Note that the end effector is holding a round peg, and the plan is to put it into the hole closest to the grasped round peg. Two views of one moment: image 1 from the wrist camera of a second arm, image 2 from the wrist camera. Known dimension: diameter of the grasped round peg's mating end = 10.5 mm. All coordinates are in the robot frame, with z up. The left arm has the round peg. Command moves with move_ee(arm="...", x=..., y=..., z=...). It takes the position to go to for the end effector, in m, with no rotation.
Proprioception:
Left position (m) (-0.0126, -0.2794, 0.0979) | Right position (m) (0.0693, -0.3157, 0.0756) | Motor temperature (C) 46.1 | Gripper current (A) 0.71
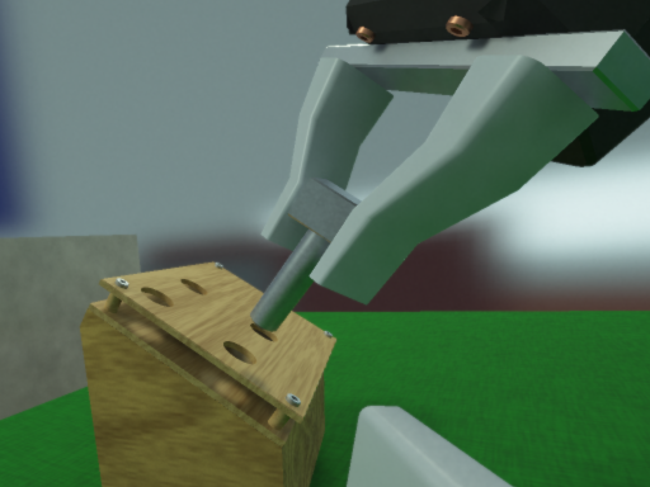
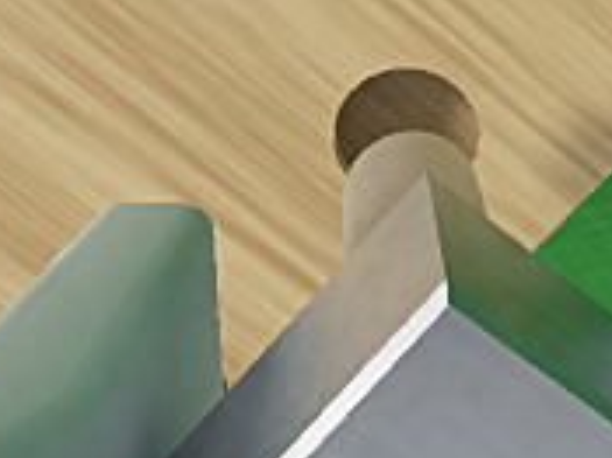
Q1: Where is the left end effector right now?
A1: (-0.0126, -0.2794, 0.0979)
